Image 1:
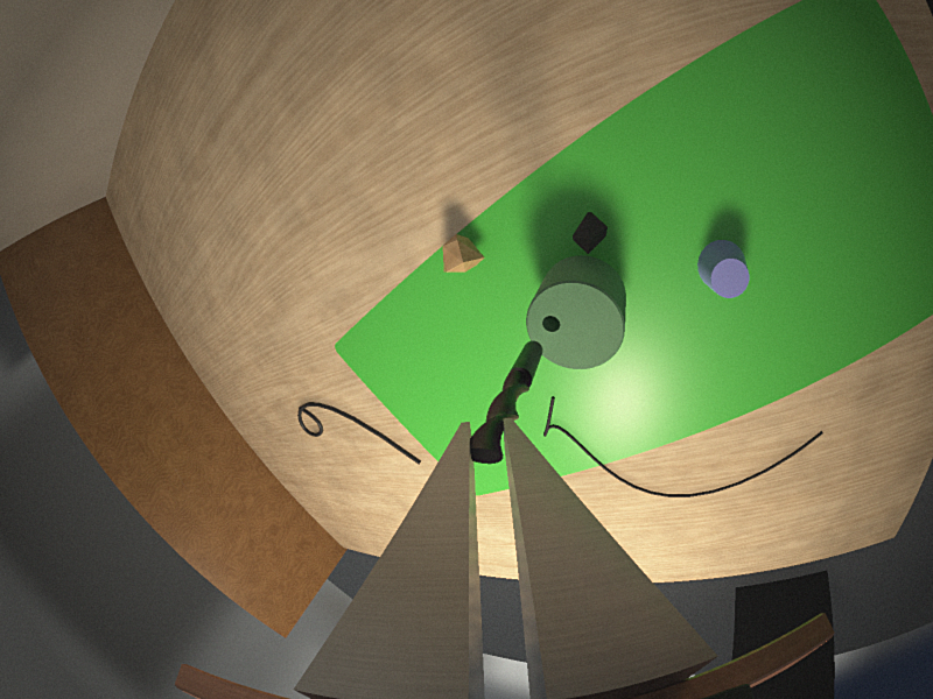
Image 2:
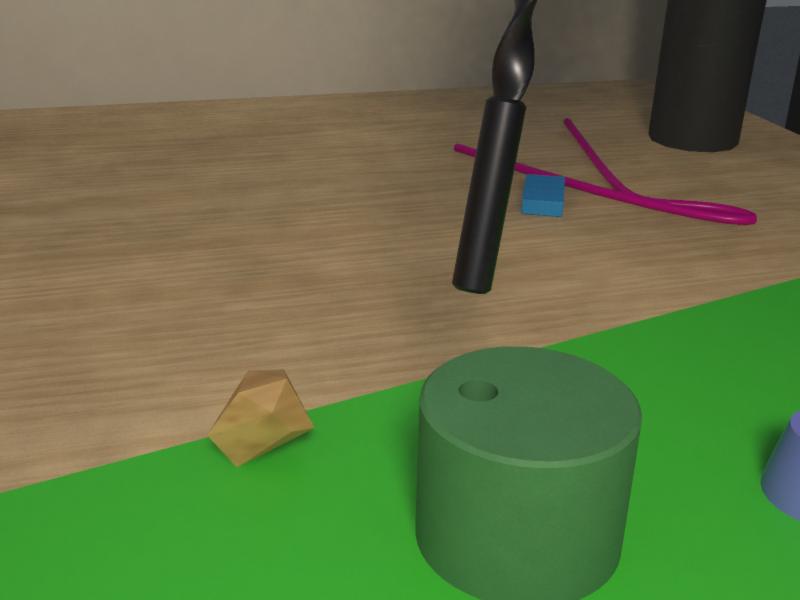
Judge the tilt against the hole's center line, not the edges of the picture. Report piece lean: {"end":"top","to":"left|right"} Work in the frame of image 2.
{"end":"top","to":"right"}

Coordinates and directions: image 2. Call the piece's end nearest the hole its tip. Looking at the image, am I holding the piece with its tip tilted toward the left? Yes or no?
Yes

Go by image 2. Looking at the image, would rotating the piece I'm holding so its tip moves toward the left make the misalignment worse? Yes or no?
Yes

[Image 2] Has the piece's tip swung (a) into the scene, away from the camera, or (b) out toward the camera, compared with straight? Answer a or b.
b

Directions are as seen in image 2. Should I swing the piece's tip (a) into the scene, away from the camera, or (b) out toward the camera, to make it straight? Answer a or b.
a

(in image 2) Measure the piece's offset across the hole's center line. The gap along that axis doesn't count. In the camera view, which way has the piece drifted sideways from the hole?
To the left

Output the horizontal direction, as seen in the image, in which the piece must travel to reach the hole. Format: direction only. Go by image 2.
right
